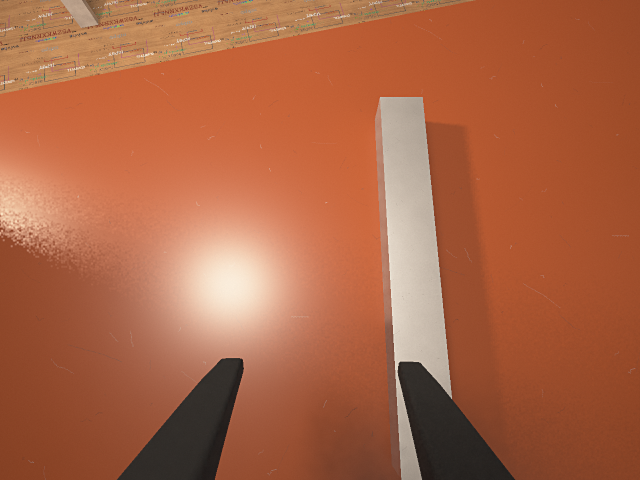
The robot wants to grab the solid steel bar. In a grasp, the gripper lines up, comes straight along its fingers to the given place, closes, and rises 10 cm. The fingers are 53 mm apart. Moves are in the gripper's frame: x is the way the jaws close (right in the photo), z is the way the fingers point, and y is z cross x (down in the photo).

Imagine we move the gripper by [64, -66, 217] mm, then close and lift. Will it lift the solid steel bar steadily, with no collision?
No.

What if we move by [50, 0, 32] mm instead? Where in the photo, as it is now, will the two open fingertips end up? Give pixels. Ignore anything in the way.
[377, 313] and [503, 316]

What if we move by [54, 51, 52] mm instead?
[372, 373] and [472, 375]
